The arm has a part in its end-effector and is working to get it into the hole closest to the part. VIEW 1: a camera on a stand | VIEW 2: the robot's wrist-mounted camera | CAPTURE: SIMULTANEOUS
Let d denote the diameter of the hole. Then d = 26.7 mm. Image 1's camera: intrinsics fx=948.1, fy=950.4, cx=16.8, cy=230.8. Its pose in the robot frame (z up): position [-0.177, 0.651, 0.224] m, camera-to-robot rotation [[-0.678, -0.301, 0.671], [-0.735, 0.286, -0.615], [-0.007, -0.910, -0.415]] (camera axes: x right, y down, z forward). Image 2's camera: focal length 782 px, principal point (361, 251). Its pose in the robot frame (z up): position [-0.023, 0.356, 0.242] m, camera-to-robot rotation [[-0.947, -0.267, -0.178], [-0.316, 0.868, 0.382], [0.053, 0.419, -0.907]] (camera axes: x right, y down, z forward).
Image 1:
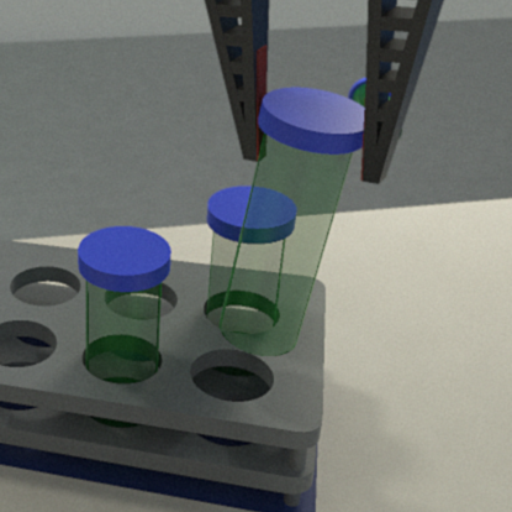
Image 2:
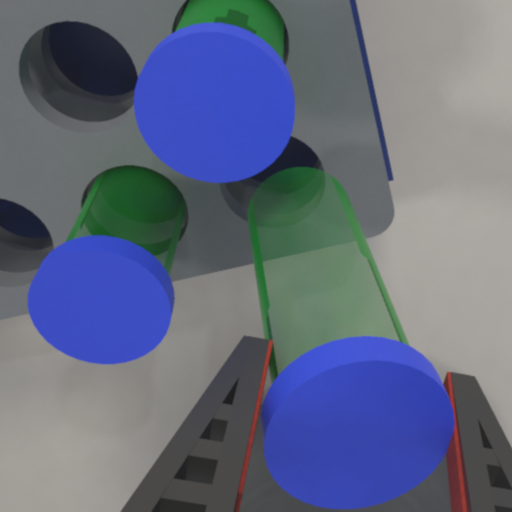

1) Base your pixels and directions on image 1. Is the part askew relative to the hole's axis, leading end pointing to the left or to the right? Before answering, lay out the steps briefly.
Leading end at (257, 333)
50 mm back along its center line: (294, 195)
If it were straight, that would be at (273, 192)
The difference has a component of 21.2 px to the right
At about 3.64 px/mm, that's 21.2 / 3.64 = 5.8 mm
Its rear end leans asin(5.8 / 50) = 7° that way, so its leading end points to the left
Answer: Left
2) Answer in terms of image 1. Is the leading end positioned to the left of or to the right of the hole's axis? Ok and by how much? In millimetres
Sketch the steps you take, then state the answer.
Leading end at (257, 333), hole at (231, 374)
Gap along the axis ≈ 18.2 mm
Pushed straight in, it lands at (252, 379)
Its miss has a component of 20.8 px to the right
Scale that way ≈ 3.19 px/mm
Offset = 20.8 / 3.19 = 6.5 mm
Answer: 6.5 mm right
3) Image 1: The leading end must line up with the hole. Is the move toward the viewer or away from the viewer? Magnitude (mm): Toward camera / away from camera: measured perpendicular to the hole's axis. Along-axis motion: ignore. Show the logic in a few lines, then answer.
Image 1: leading end at (257, 333), hole at (231, 374)
Image 2: leading end at (299, 213), hole at (272, 181)
Let g be the gap along the axis, d the offset away from image 1's camera, and s the offset to the right in image 1
s ≈ 6.5 mm
In image 1 it looks 13.5 mm out along the axis: 0.78 g + 0.63 d - 0.01 s = 13.5
In image 2 it looks 6.9 mm out along the axis: 0.44 g - 0.85 d - 0.29 s = 6.9
Solving: g = 18.2 mm, d = -0.9 mm
Answer: 0.9 mm away
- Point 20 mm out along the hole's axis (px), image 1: (236, 324)
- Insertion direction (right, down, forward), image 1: [0.04, 0.86, 0.51]
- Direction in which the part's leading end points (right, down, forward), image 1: [-0.08, 0.84, 0.53]
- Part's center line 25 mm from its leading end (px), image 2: (313, 266)
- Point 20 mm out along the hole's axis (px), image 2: (270, 219)
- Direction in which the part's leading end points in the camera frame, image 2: [-0.19, -0.48, 0.86]
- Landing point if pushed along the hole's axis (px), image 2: (298, 179)
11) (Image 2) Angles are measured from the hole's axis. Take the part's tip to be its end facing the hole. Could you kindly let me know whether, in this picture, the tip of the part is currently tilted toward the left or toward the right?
The tip is tilted toward the left.
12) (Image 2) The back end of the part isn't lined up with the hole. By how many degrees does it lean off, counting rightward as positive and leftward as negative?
+6°
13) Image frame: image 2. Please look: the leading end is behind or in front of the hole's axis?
In front
